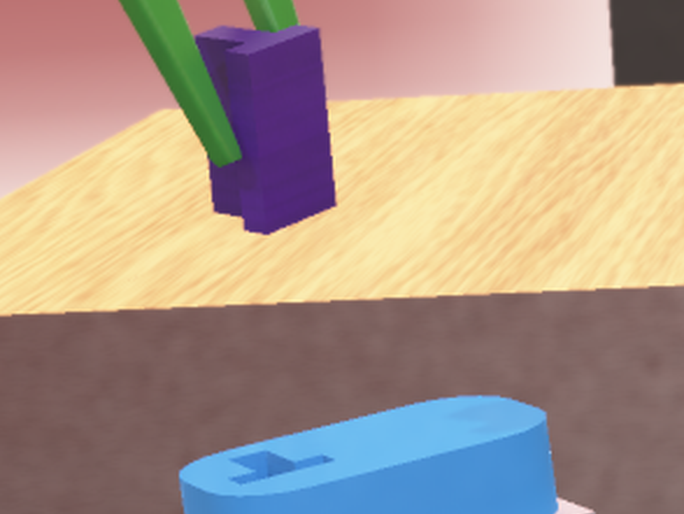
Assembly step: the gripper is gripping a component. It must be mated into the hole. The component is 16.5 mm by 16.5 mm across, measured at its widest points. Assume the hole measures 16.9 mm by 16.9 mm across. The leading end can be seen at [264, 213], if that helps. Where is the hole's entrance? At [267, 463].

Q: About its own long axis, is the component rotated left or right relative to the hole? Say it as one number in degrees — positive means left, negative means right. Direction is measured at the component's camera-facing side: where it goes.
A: -23
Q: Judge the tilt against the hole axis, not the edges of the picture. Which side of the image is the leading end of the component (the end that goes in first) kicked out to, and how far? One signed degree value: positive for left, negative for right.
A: 2°
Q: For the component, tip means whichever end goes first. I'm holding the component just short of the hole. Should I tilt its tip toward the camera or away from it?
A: Toward the camera.
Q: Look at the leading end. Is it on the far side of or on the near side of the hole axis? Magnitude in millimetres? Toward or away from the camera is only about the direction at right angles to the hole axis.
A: Far side, 2 mm
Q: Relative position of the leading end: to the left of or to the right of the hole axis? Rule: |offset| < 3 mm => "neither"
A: Right
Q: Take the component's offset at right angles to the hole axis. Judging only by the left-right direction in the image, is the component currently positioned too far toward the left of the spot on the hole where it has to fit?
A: No
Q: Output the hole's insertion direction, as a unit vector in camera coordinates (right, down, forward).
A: [0.15, 0.97, 0.19]
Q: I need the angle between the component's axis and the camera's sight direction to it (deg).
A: 73°
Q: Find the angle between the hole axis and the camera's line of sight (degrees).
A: 76°
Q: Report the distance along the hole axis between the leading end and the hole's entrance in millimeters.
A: 40 mm
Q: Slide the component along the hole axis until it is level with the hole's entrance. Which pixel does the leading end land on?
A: [300, 456]
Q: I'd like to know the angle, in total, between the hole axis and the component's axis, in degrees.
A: 7°
